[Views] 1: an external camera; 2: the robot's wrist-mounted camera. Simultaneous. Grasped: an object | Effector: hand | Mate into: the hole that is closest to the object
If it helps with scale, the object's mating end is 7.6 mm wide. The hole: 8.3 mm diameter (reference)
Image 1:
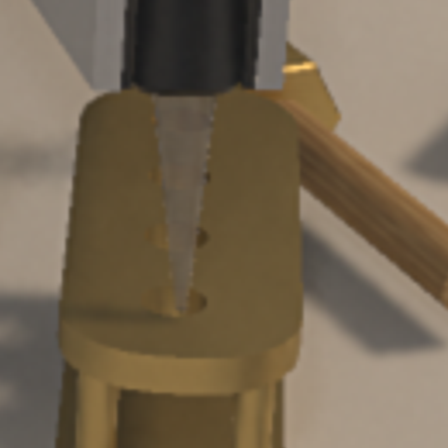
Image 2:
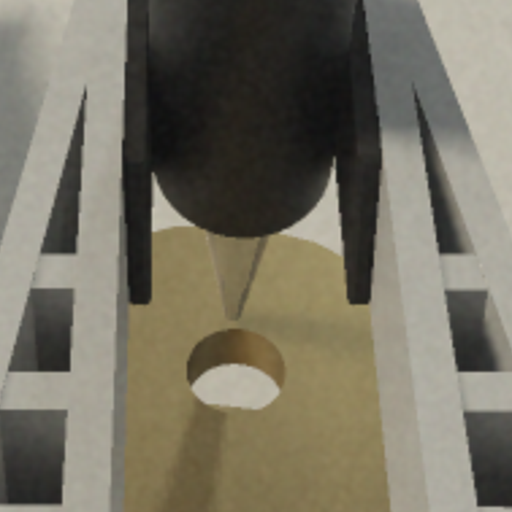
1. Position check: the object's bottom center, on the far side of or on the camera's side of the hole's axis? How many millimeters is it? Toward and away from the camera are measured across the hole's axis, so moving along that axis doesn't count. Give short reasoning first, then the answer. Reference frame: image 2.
Image 2: bottom at [232, 312], hole at [235, 370]
Image 1: bottom at [180, 309], hole at [173, 301]
Let g be the gap along the axis, d the offset away from image 2's camera, and s the offset to the right in image 2
s ≈ -0.3 mm
In image 2 it looks 4.7 mm out along the axis: 0.58 g + 0.81 d = 4.7
In image 1 it looks -1.0 mm out along the axis: 0.89 g - 0.44 d - 0.05 s = -1.0
Solving: g = 1.3 mm, d = 4.9 mm
=> 4.9 mm to the far side
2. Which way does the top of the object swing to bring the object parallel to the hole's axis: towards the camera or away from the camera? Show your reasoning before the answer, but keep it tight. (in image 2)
If it were straight, the object would be seen about 37° from end-on
It's seen about 23° from end-on
Its top leans 37 - 23 = 14° towards the camera, so its bottom points away from the camera
=> Away
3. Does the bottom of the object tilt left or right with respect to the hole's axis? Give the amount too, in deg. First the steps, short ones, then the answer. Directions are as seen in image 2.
Bottom at [232, 312]
30 mm back along its center line: [242, 140]
If it were straight, that would be at [235, 60]
The difference has a component of 8.1 px right
At about 13.6 px/mm, that's 8.1 / 13.6 = 0.6 mm
Its top leans asin(0.6 / 30) = 1° that way, so its bottom points left
=> 1° left
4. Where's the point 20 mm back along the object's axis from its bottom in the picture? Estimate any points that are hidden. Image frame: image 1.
[183, 147]
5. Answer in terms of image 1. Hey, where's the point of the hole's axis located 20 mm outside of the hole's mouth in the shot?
[184, 152]
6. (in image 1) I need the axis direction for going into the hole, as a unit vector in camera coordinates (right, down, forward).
[-0.02, 0.85, 0.53]
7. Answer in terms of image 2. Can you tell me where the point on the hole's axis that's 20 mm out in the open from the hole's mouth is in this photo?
[238, 210]
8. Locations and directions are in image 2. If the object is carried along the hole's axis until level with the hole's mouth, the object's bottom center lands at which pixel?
[232, 321]
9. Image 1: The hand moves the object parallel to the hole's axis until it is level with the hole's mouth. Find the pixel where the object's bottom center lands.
[180, 318]
